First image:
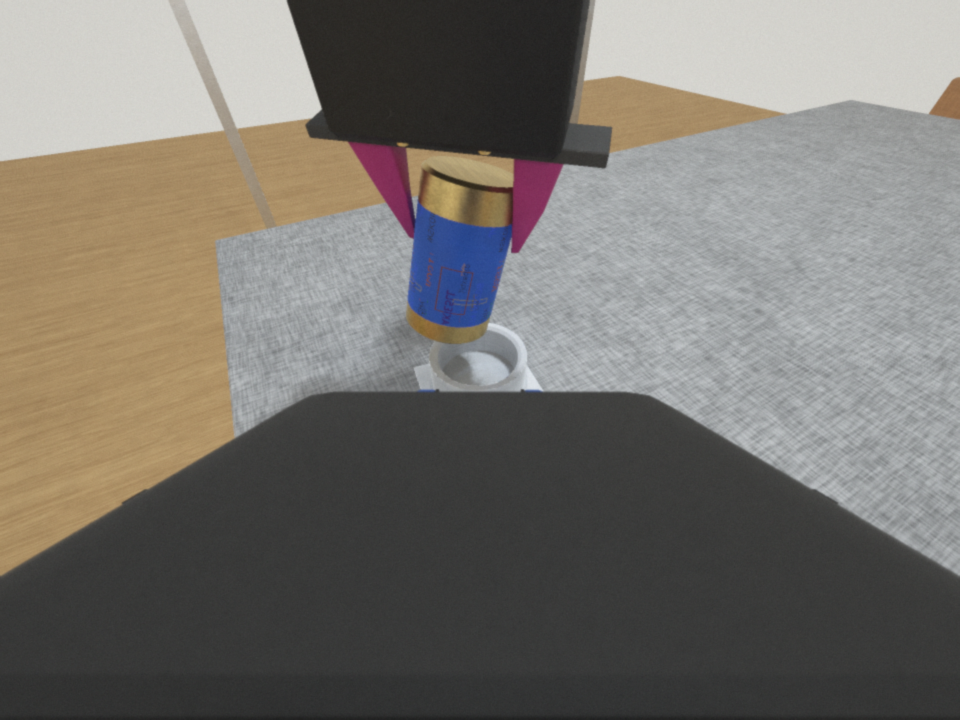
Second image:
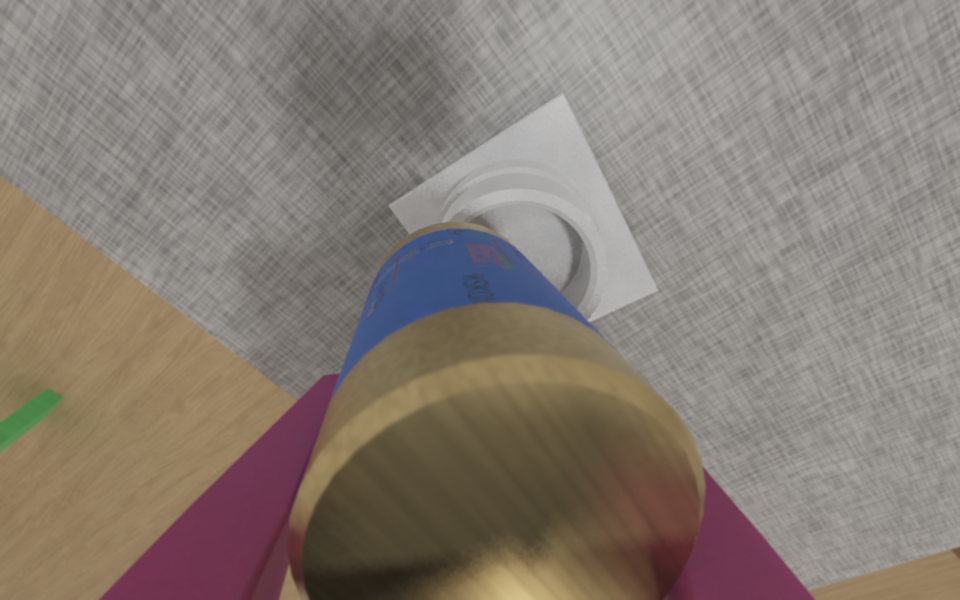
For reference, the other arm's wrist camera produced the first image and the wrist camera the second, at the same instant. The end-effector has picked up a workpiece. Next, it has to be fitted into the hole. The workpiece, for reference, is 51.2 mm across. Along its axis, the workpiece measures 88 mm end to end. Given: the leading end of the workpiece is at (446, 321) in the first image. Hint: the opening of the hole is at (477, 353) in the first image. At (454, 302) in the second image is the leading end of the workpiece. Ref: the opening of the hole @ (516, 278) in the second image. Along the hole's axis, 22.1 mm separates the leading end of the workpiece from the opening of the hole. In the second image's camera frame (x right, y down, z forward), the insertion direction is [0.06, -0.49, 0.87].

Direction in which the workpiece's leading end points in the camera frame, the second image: [-0.13, -0.33, 0.93]
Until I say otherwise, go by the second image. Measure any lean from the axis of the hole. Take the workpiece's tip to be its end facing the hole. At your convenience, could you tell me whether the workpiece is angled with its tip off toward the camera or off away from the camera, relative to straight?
Away
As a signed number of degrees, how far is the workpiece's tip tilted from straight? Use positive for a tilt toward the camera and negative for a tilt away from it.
-10°
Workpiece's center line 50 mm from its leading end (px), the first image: (460, 245)
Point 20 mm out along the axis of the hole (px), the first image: (477, 329)
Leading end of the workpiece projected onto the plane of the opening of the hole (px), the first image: (449, 346)
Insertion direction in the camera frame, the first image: [0.01, 0.70, 0.71]
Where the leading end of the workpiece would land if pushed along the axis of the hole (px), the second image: (461, 272)
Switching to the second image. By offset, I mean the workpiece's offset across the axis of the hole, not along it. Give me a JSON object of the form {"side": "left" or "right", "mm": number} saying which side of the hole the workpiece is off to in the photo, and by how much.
{"side": "left", "mm": 20}
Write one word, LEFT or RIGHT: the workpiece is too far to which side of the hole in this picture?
LEFT
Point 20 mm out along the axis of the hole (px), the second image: (517, 306)
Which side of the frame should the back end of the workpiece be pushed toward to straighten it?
Left
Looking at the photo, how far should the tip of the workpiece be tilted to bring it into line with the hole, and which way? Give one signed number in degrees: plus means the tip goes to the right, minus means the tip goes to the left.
10°
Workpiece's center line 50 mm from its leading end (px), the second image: (473, 386)
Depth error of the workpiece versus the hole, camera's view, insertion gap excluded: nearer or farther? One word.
nearer
